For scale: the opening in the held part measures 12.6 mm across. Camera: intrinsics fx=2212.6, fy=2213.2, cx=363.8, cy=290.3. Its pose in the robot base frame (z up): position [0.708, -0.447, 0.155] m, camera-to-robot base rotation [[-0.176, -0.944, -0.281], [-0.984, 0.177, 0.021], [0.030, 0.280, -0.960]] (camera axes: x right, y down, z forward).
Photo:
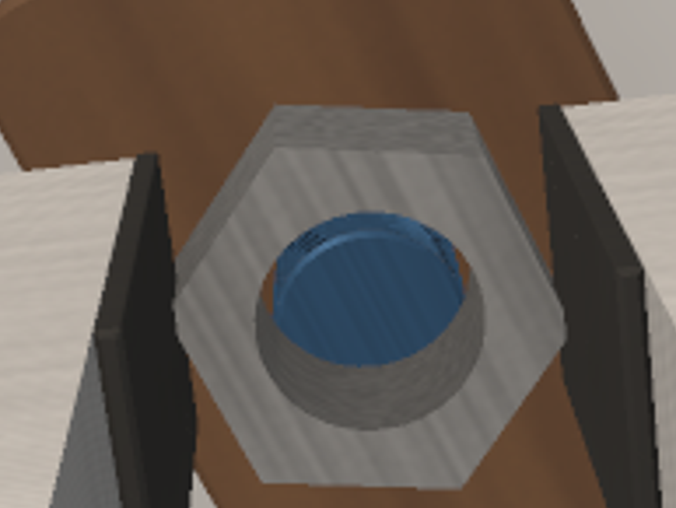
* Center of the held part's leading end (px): (363, 266)
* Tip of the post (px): (371, 325)
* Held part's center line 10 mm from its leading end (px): (370, 321)
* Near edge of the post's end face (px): (361, 232)
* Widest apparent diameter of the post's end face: 192 px
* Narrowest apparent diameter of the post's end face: 182 px
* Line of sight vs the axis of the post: 17 degrees
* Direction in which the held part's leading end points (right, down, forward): [-0.04, -0.31, 0.95]
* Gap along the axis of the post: 2 mm
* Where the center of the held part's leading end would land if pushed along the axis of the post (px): (362, 259)
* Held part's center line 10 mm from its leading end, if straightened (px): (369, 315)

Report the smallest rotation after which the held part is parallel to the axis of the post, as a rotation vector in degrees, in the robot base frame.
[0, 2, 0]

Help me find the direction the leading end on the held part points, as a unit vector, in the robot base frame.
[0.03, 0.00, -1.00]

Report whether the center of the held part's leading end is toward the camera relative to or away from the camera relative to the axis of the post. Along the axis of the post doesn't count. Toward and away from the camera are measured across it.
Toward

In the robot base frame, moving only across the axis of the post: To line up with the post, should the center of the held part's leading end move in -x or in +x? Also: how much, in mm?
-x, 4 mm

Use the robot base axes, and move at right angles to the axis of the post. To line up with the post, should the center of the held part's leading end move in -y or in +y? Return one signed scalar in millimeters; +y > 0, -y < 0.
0
